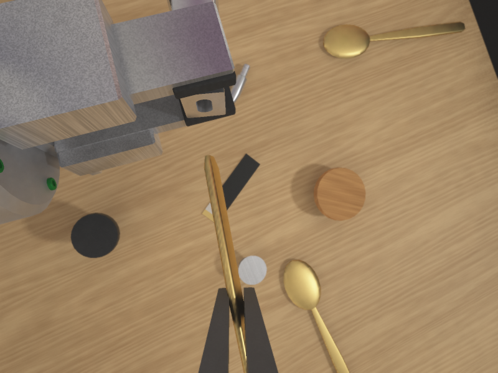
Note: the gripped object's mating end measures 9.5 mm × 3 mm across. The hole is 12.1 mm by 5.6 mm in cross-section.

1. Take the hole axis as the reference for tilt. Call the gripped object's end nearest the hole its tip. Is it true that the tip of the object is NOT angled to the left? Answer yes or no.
no
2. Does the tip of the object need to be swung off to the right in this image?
Yes.
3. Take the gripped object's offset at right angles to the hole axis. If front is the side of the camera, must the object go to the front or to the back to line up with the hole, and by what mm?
To the back, 3.9 mm.
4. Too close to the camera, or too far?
Too close.
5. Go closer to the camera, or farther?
Farther.
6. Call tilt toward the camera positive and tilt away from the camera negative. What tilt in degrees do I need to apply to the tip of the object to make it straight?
-3°
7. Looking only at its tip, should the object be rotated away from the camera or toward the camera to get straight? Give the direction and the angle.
Away from the camera, 3°
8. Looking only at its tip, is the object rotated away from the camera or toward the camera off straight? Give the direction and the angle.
Toward the camera, 3°
